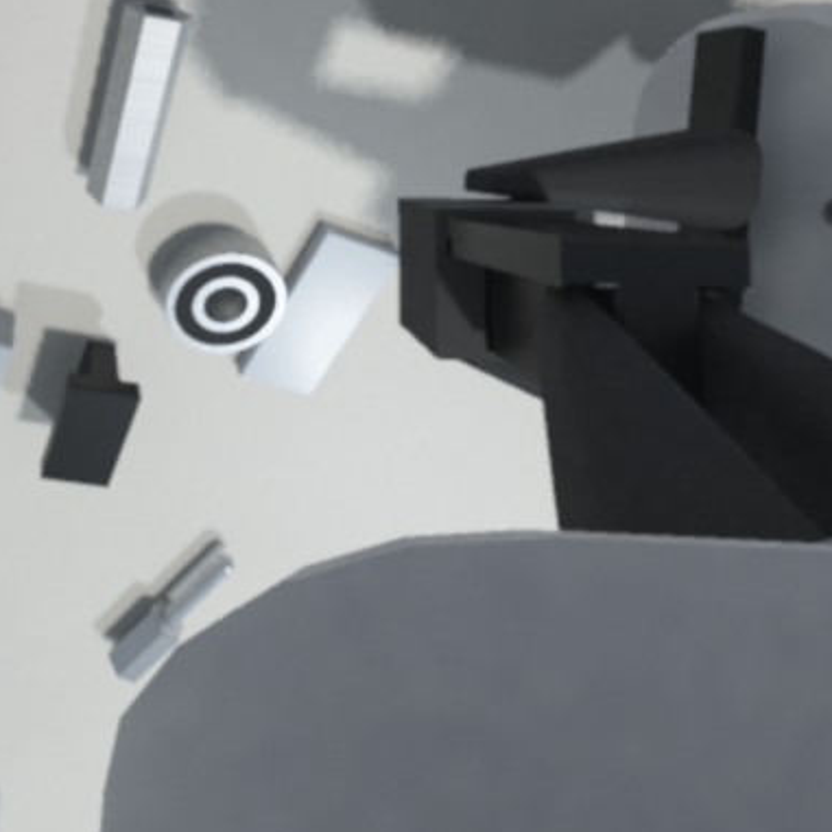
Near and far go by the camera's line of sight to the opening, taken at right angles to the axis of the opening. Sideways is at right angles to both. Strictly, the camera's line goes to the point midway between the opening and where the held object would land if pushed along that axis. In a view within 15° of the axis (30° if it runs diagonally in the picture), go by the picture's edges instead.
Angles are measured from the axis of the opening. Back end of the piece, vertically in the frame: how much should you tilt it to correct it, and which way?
3°, down
